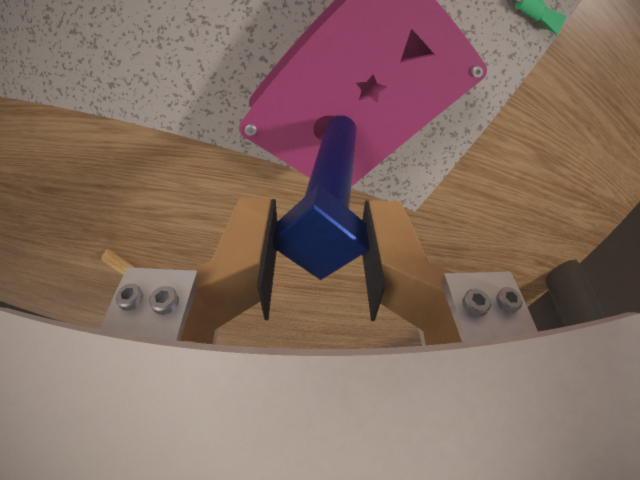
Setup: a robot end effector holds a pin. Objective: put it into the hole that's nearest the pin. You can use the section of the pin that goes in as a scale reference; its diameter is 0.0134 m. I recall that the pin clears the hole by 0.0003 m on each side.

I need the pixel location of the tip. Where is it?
x=341, y=129
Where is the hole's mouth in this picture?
x=328, y=129
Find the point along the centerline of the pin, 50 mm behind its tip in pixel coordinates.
x=328, y=191
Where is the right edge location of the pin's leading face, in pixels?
x=356, y=128
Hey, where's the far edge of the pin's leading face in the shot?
x=343, y=142
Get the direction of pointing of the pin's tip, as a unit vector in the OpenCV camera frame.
[0.13, -0.68, 0.72]
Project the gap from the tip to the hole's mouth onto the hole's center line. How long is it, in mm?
1.8 mm
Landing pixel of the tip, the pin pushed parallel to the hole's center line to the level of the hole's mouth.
x=340, y=127
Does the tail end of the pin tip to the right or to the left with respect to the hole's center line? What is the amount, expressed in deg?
Left, 9°
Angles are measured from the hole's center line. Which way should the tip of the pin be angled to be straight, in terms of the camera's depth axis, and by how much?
Toward the camera, 8°
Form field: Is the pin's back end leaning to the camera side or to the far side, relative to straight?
The back end leans 8° to the camera side.
